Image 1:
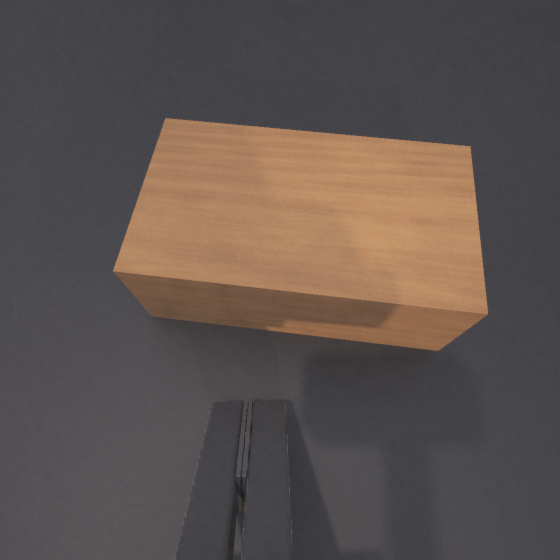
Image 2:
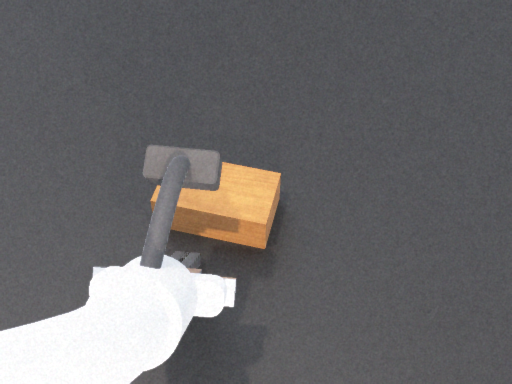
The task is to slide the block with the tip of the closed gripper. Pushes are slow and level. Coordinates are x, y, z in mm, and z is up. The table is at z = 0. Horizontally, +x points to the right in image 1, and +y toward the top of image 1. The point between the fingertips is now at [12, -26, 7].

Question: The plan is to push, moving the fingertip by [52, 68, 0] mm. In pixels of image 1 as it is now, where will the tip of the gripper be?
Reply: [383, 239]

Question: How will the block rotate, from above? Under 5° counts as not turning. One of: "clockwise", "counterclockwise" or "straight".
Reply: counterclockwise
